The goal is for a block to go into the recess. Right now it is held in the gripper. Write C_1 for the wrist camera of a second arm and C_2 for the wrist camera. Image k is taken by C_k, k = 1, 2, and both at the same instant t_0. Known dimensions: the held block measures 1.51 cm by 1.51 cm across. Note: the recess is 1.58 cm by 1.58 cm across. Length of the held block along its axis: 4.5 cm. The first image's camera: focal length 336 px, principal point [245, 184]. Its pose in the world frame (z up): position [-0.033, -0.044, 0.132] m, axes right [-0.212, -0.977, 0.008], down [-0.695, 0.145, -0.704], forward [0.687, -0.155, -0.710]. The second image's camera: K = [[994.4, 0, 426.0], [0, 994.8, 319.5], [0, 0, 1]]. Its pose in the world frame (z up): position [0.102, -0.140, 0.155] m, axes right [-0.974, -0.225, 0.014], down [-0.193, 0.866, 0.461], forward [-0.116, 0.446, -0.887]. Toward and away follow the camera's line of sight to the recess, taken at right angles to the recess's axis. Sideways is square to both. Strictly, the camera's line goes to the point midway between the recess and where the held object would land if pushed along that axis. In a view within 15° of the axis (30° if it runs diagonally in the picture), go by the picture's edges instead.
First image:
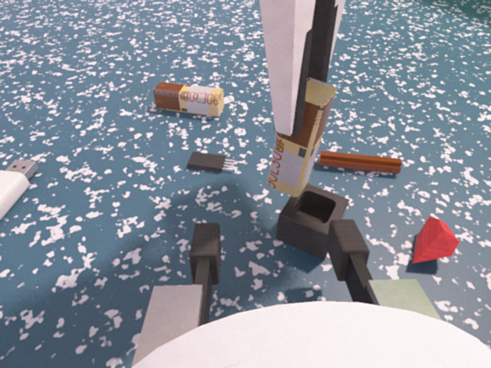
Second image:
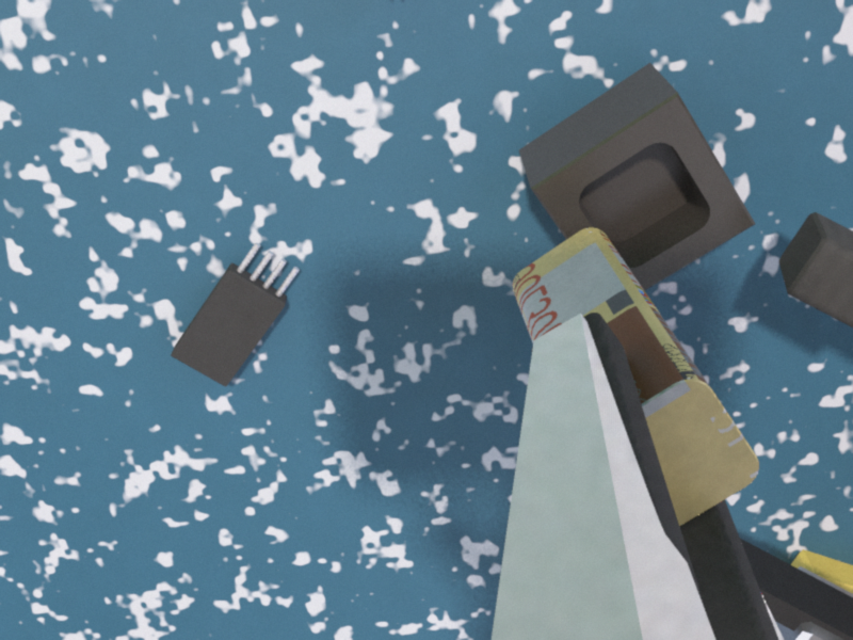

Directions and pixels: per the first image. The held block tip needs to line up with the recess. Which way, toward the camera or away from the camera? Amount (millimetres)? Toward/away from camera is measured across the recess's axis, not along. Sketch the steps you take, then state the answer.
The first image: tip at [288, 181], recess at [315, 206]
The second image: tip at [578, 290], recess at [644, 207]
Let g be the gap along the axis, d the offset away from the first image's camera, and s the offset to the right in the first image
s ≈ -13.6 mm
In the first image it looks 8.0 mm out along the axis: 0.67 g + 0.74 d + 0.05 s = 8.0
In the second image it looks 5.5 mm out along the axis: 0.42 g - 0.87 d - 0.27 s = 5.5
Solving: g = 10.0 mm, d = 2.7 mm
=> Toward, 2.7 mm

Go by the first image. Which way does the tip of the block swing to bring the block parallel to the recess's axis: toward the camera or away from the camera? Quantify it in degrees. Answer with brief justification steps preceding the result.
If it were straight, the block would be seen about 46° from end-on
It's seen about 45° from end-on
Its rear end leans 46 - 45 = 1° toward the camera, so its tip points away from the camera
=> Toward, 1 deg

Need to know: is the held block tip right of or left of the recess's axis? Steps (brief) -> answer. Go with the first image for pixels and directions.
Tip at [288, 181], recess at [315, 206]
Gap along the axis ≈ 9.8 mm
Pushed straight in, it lands at [286, 196]
Its miss has a component of 30.4 px left
Scale that way ≈ 2.24 px/mm
Offset = 30.4 / 2.24 = 13.6 mm
=> Left

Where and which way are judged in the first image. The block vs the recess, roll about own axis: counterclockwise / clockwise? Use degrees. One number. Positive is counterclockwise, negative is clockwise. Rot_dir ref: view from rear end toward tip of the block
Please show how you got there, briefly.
Across its tip, its midline runs from [272, 174] to [304, 188]
Matched to the recess, that would run from [272, 174] to [304, 188]
So it's rolled about 0°
=> 0

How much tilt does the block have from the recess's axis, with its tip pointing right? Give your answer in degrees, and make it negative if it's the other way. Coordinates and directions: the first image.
-4
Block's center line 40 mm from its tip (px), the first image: [307, 102]
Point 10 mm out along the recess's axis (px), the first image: [318, 190]
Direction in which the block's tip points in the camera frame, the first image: [-0.08, 0.69, 0.72]
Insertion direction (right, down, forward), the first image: [-0.01, 0.70, 0.71]
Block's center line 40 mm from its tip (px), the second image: [655, 436]
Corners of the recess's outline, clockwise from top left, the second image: [571, 195], [666, 134], [717, 218], [625, 275]
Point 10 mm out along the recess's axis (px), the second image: [660, 233]
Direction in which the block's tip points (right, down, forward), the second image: [-0.06, -0.41, 0.91]
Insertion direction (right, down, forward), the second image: [-0.01, -0.46, 0.89]
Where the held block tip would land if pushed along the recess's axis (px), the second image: [568, 262]

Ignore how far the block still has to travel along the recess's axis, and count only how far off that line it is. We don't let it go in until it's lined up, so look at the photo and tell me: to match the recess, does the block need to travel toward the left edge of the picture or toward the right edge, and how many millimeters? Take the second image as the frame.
Toward the right edge, 13.5 mm

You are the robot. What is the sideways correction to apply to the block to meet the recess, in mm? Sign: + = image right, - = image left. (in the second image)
+13.5 mm

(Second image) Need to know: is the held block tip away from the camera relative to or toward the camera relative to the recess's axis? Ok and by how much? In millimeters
Away, 3.0 mm

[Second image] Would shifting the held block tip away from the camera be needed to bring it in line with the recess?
No
